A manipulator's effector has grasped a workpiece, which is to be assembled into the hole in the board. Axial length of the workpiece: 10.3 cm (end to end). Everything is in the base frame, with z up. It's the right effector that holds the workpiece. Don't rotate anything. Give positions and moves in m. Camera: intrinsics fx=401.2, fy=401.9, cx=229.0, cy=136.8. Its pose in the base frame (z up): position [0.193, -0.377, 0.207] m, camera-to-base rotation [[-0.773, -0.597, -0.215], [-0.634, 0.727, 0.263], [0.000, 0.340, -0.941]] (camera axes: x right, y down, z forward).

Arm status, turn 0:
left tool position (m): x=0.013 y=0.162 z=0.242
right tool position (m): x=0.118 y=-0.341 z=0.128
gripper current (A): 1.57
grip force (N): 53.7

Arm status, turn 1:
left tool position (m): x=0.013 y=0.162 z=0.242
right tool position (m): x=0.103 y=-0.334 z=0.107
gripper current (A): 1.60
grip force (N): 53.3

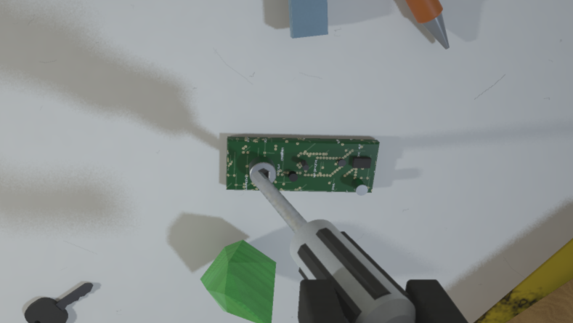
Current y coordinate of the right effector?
-0.334 m

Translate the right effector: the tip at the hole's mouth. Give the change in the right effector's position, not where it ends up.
x=-0.005 y=0.000 z=-0.007

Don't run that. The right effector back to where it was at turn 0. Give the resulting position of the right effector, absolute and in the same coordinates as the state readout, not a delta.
x=0.118 y=-0.341 z=0.128
